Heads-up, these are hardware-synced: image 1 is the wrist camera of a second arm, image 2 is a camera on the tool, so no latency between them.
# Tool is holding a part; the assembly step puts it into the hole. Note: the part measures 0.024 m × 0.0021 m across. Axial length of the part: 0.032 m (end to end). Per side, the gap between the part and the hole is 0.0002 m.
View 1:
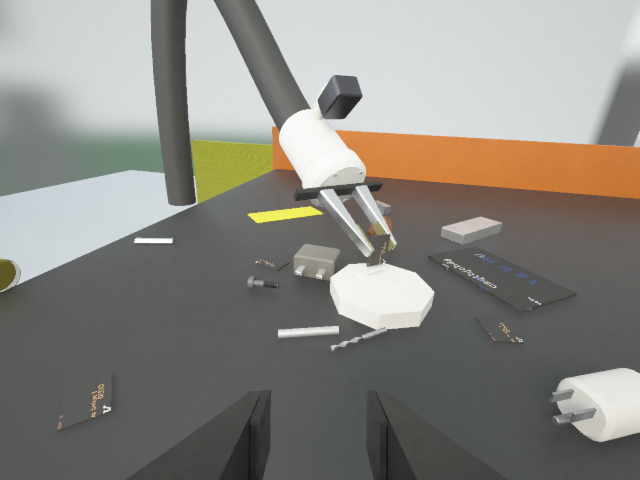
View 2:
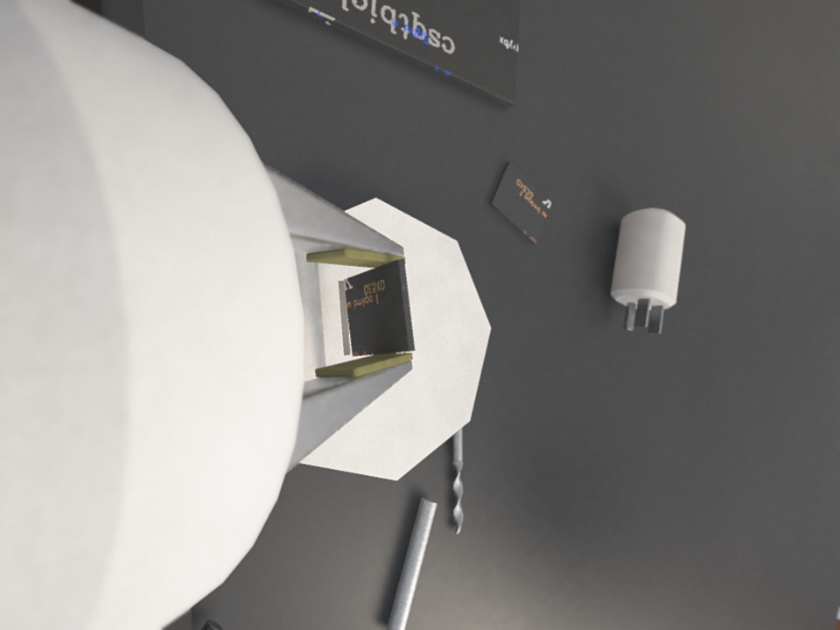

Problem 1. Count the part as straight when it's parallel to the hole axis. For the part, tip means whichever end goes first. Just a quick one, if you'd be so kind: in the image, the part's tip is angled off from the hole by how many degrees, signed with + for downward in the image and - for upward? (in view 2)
+4°
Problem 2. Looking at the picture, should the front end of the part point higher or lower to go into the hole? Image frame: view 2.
higher
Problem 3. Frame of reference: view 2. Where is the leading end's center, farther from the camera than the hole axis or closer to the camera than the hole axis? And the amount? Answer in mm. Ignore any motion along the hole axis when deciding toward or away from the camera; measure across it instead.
2 mm closer
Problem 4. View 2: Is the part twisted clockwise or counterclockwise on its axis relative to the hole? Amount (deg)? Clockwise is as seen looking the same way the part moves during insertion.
0°
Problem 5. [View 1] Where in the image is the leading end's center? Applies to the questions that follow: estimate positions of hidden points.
(375, 265)
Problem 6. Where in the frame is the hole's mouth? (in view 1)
(376, 272)
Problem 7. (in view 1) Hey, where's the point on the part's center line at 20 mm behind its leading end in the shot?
(379, 246)
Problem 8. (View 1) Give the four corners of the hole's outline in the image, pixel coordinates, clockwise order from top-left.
(366, 274), (384, 269), (385, 270), (367, 275)
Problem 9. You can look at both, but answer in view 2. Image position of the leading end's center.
(350, 317)
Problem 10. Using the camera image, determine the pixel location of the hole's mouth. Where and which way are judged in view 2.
(344, 317)
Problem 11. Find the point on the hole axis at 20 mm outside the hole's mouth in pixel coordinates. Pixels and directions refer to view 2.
(375, 316)
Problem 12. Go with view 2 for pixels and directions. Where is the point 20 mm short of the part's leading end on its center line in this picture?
(383, 310)
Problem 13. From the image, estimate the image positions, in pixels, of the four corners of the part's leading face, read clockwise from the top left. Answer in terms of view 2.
(343, 279), (349, 279), (358, 356), (351, 356)
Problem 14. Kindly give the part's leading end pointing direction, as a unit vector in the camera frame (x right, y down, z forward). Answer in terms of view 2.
[-0.56, 0.11, 0.82]
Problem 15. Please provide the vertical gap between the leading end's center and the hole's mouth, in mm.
8
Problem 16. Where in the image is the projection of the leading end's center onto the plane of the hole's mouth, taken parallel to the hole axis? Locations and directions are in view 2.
(339, 318)
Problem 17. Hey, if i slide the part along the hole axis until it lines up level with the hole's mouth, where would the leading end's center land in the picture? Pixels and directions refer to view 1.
(374, 271)
